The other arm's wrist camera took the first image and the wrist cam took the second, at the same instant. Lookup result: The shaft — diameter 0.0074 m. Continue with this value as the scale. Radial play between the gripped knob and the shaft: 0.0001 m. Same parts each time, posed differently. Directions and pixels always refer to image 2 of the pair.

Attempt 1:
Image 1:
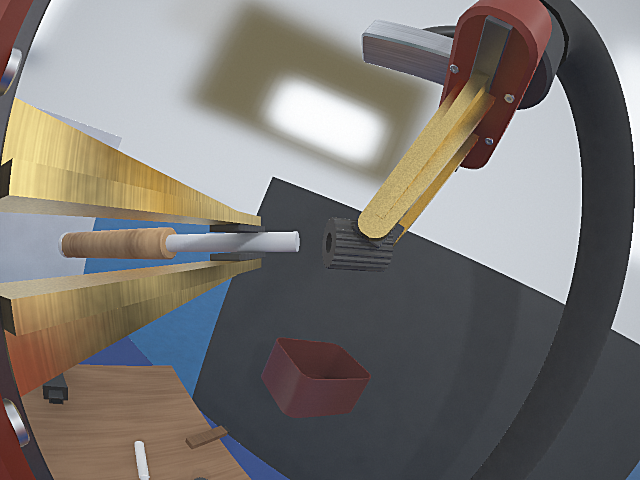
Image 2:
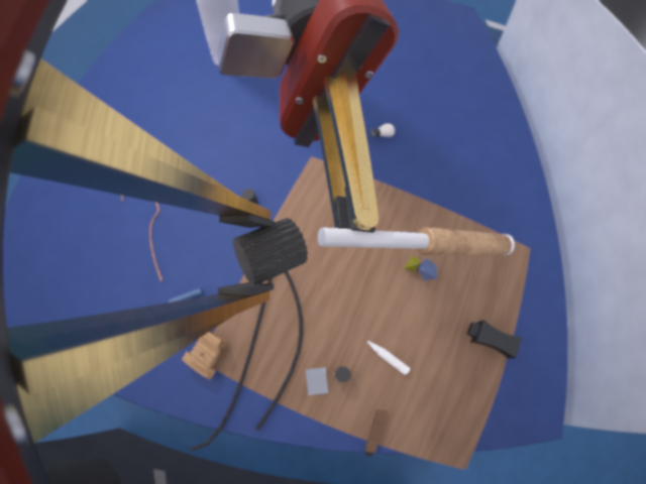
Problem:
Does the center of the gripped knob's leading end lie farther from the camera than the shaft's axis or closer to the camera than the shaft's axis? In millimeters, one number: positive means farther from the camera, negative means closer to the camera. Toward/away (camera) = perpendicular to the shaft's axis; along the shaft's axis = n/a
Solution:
0
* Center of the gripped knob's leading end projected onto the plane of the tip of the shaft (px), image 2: (321, 241)

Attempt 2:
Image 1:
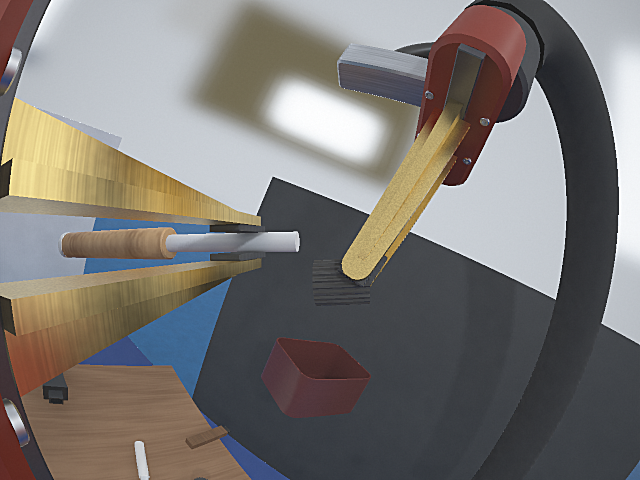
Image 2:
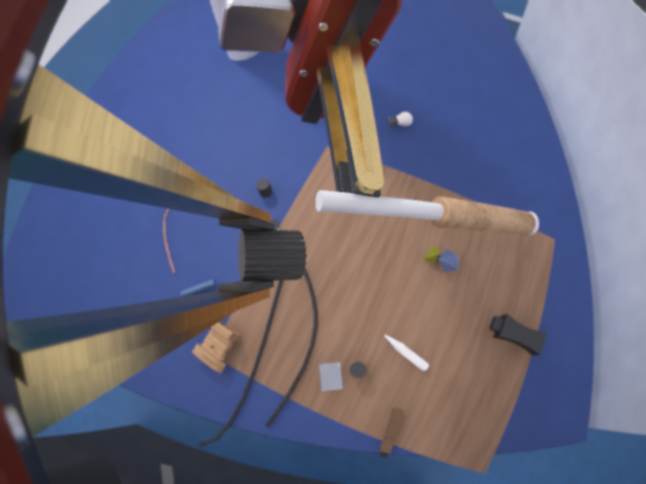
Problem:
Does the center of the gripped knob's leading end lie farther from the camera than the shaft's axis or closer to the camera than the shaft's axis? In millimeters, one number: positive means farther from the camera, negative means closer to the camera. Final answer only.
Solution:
+9
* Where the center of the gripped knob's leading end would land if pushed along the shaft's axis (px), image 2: (308, 255)

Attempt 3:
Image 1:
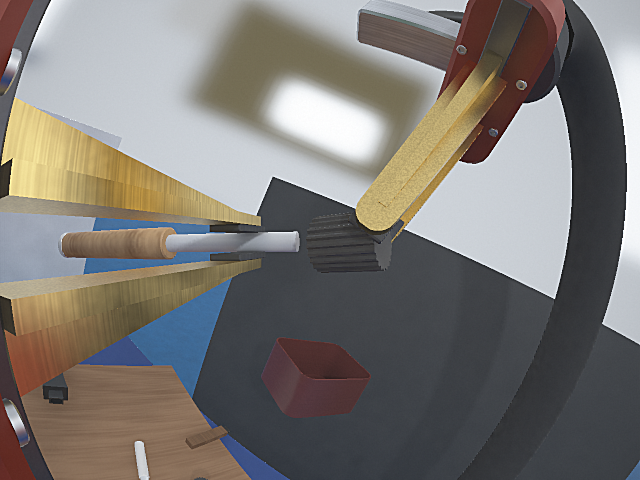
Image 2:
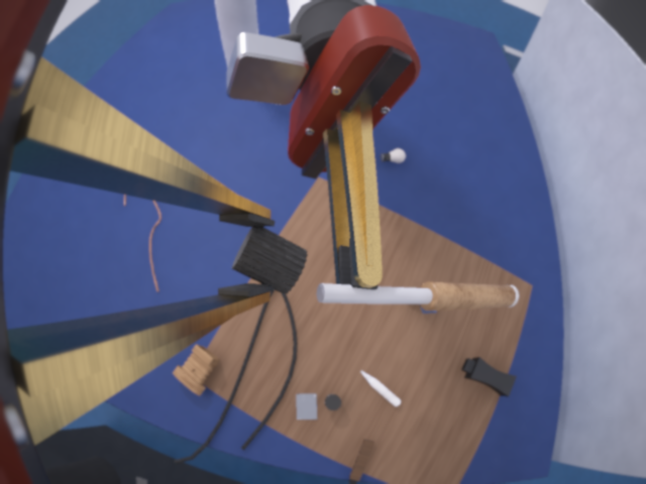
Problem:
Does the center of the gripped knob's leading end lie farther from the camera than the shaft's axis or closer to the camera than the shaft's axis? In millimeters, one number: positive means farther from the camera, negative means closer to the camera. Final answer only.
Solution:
+3
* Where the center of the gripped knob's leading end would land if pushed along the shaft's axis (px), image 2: (318, 273)

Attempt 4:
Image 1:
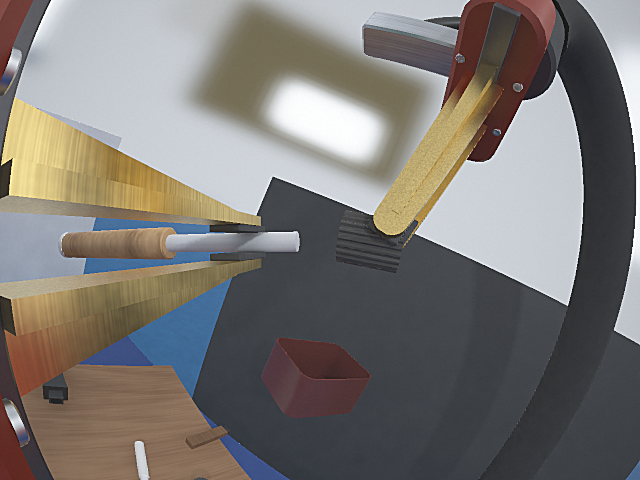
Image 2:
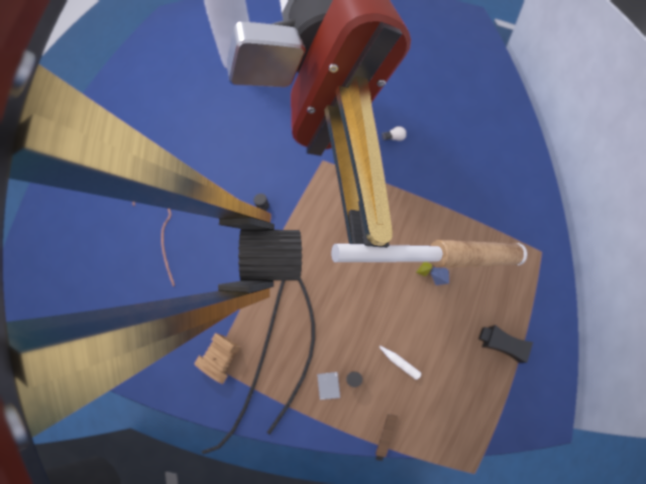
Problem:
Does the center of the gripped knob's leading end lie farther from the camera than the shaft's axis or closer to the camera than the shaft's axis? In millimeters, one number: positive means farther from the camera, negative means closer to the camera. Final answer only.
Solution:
-2
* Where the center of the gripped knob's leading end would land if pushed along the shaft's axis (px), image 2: (338, 255)

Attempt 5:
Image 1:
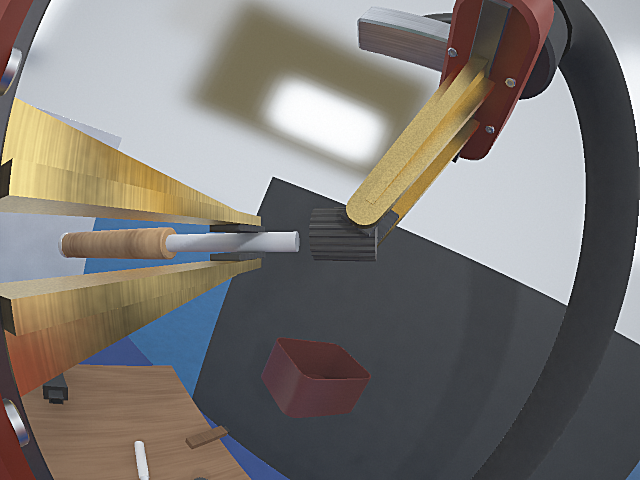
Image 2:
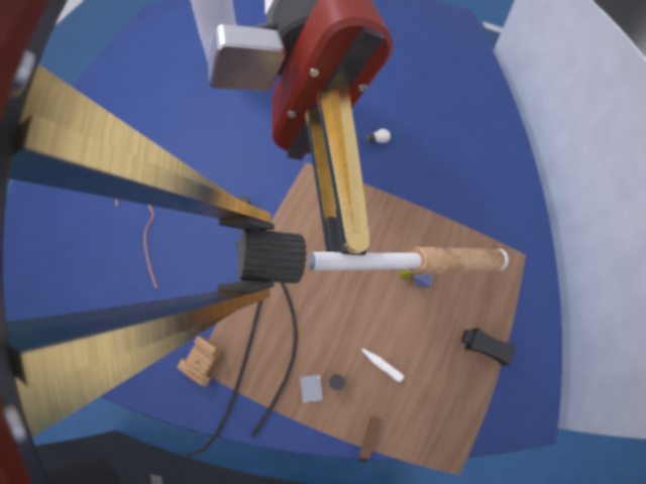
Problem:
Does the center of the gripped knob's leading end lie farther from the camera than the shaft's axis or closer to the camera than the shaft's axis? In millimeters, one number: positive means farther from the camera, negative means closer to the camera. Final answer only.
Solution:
-2
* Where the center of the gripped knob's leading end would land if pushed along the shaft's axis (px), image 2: (314, 258)

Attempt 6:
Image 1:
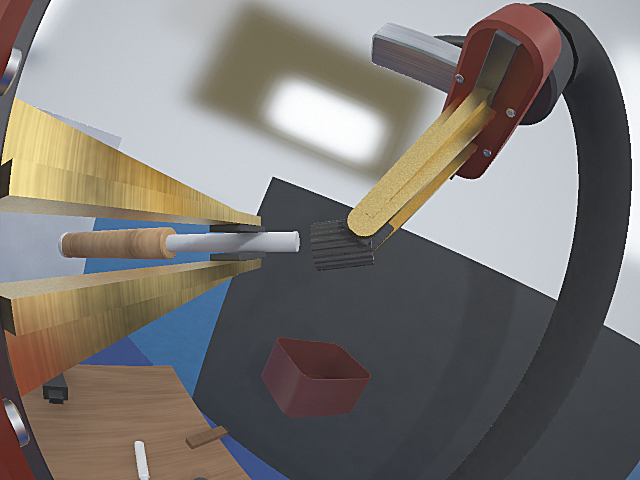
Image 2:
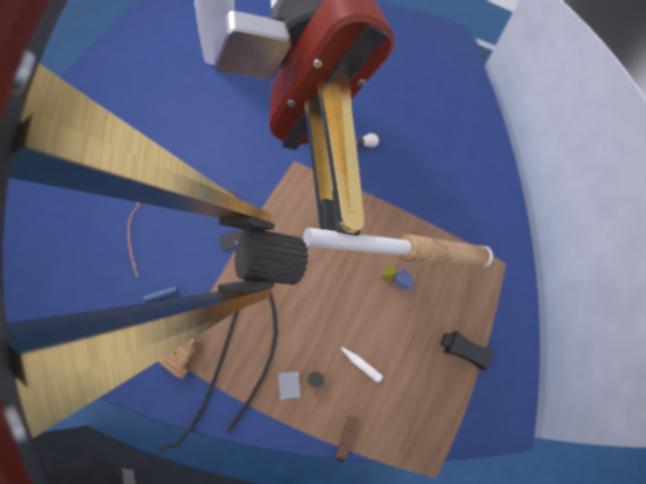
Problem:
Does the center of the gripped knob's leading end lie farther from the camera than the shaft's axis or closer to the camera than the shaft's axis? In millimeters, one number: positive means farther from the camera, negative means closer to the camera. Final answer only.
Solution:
-2
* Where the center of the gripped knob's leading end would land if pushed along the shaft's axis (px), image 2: (307, 261)
